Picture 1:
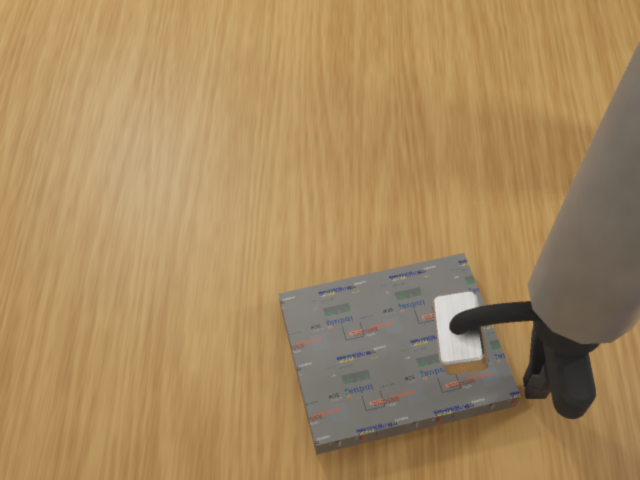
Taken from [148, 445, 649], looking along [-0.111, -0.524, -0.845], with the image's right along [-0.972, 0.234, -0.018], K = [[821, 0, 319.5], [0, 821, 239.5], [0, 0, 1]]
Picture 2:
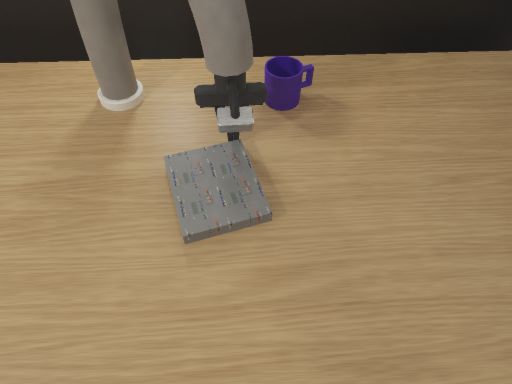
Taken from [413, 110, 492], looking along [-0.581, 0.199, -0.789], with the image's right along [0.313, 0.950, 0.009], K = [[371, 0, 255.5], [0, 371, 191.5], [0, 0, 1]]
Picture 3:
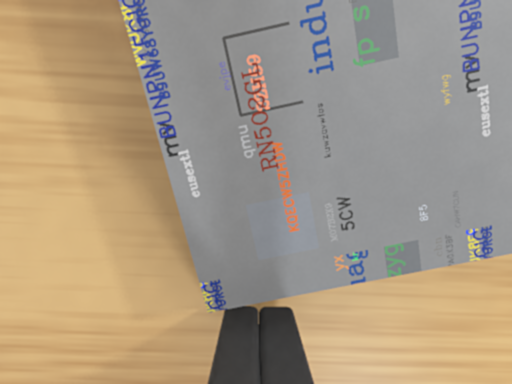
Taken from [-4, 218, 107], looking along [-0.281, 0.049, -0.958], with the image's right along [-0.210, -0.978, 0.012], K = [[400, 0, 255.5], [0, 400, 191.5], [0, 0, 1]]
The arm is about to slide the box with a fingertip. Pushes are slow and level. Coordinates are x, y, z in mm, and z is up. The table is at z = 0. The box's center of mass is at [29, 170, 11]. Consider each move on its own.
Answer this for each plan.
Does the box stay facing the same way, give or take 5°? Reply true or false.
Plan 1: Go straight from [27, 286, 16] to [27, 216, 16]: true
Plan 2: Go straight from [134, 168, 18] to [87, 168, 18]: true
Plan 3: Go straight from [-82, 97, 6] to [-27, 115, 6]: false
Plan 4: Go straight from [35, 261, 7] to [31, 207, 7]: true
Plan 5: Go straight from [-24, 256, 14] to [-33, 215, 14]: false
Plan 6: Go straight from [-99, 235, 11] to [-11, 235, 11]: false
